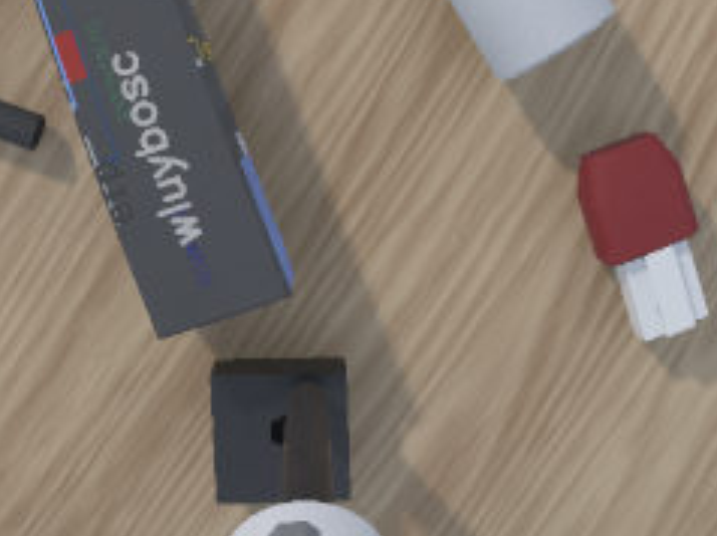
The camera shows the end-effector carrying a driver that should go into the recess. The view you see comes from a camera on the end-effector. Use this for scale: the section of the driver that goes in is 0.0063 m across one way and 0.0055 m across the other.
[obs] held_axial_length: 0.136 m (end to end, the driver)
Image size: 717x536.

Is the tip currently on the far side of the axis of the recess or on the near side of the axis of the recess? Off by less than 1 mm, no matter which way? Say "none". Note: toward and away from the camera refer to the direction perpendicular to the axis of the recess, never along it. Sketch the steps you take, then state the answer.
Tip at (307, 398), recess at (288, 431)
Gap along the axis ≈ 3.3 mm
Pushed straight in, it lands at (307, 392)
Its miss has a component of 40.1 px to the near side
Scale that way ≈ 5.68 px/mm
Offset = 40.1 / 5.68 = 7.1 mm
So: Near side
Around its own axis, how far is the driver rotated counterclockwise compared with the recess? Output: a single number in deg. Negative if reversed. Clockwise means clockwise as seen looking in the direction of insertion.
-2
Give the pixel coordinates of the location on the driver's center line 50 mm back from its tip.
(306, 526)
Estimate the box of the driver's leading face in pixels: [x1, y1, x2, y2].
[290, 380, 325, 415]
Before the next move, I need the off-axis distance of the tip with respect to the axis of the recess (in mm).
7.6 mm
